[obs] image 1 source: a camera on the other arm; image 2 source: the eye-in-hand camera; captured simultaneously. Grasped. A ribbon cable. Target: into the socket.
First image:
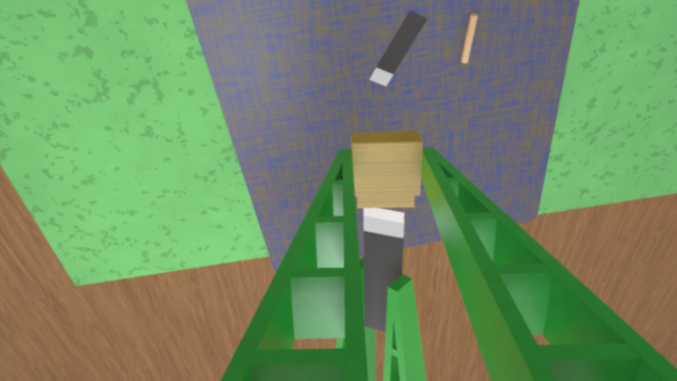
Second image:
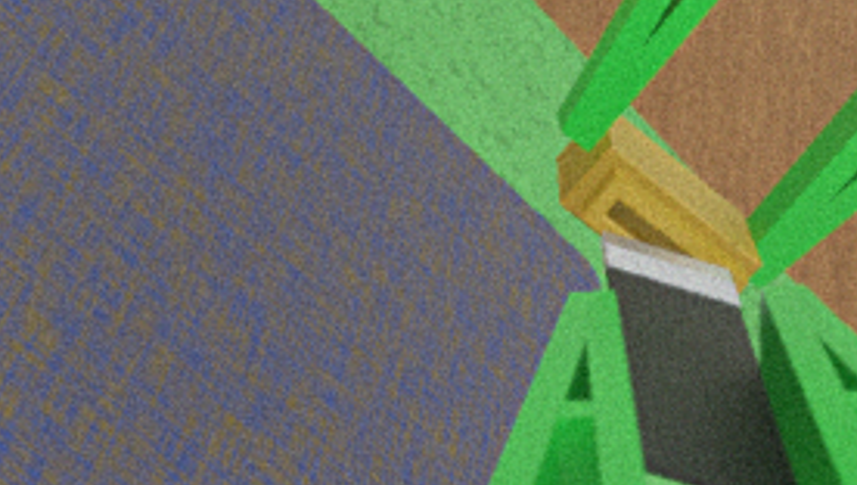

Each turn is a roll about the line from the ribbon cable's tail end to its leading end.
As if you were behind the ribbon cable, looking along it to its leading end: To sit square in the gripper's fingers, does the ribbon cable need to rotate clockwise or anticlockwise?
Anticlockwise
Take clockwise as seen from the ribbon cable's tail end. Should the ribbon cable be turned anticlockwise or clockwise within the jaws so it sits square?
Anticlockwise
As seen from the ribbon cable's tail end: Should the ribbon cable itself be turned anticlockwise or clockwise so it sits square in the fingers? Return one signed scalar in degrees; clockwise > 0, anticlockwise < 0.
-20
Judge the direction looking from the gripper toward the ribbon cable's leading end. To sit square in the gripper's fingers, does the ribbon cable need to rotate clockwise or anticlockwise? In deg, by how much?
20 degrees anticlockwise
